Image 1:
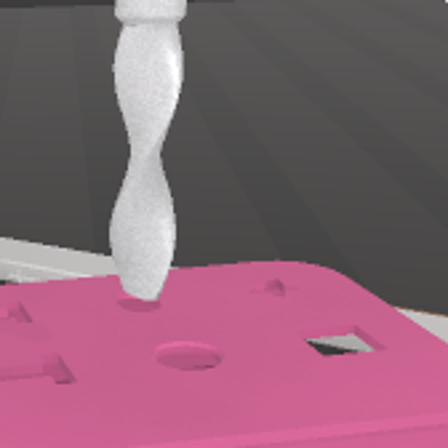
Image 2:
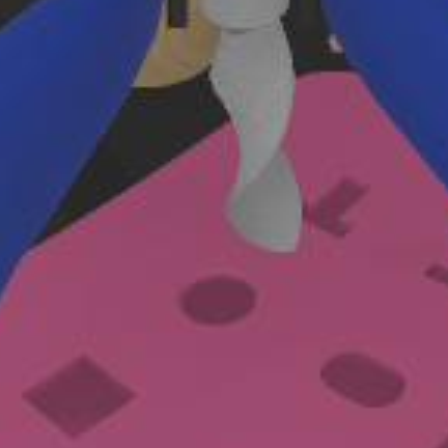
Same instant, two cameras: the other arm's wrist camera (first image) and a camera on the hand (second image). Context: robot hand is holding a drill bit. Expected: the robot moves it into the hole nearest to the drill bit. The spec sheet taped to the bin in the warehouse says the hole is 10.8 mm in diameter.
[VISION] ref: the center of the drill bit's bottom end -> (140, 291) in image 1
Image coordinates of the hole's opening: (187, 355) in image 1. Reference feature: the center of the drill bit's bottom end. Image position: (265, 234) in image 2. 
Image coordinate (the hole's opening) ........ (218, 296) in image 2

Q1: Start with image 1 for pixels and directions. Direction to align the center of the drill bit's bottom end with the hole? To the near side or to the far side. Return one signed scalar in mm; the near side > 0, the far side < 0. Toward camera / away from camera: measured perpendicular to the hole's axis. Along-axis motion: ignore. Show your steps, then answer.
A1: Image 1: bottom at (140, 291), hole at (187, 355)
Image 2: bottom at (265, 234), hole at (218, 296)
Let g be the gap along the axis, d the offset away from image 1's camera, and s the offset to the right in image 1
s ≈ -8.0 mm
In image 1 it looks 10.2 mm out along the axis: 0.92 g + 0.39 d + 0.01 s = 10.2
In image 2 it looks 8.4 mm out along the axis: 0.65 g - 0.71 d - 0.25 s = 8.4
Solving: g = 10.8 mm, d = 0.9 mm
Answer: +0.9

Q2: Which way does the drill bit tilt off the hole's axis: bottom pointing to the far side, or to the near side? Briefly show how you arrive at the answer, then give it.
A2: Bottom at (140, 291)
30 mm back along its center line: (146, 108)
If it were straight, that would be at (145, 109)
The difference has a component of 1.9 px to the far side
At about 1.31 px/mm, that's 1.9 / 1.31 = 1.5 mm
Its top leans asin(1.5 / 30) = 3° that way, so its bottom points to the near side
Answer: near side

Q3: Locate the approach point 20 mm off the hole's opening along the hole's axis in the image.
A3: (192, 240)

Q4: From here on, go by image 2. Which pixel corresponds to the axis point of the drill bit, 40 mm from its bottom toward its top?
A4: (247, 29)

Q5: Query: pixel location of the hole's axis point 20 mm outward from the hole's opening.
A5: (205, 208)

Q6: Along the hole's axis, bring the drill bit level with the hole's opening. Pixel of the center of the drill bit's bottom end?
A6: (270, 280)

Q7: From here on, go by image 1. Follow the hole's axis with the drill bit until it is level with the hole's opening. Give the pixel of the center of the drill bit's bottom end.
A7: (138, 351)
